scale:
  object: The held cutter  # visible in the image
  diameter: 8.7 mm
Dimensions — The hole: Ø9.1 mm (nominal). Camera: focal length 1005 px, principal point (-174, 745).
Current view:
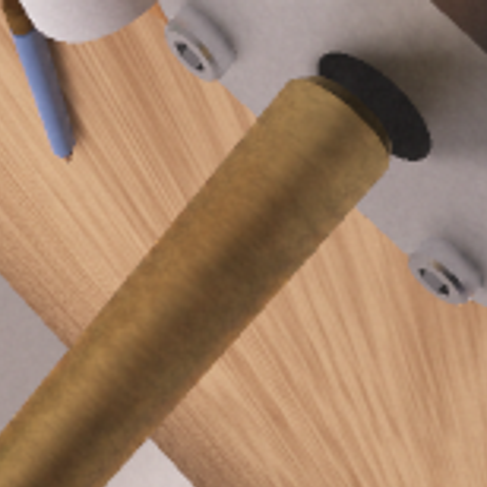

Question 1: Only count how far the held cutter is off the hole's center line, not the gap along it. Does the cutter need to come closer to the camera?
Yes.

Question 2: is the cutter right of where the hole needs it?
no

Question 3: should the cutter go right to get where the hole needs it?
yes

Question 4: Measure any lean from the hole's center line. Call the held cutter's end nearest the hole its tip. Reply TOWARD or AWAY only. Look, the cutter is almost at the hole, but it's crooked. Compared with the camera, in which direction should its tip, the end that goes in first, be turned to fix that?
AWAY

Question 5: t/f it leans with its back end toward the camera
false
